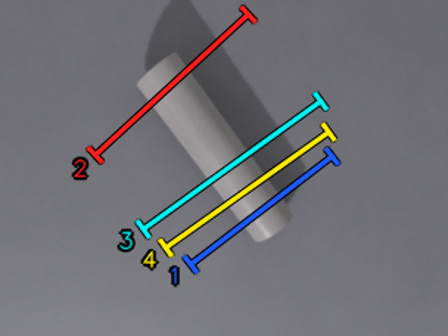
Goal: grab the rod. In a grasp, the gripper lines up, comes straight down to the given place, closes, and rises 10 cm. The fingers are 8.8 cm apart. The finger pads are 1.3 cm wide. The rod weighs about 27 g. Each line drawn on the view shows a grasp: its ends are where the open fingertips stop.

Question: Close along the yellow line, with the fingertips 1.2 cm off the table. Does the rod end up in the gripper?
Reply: Yes
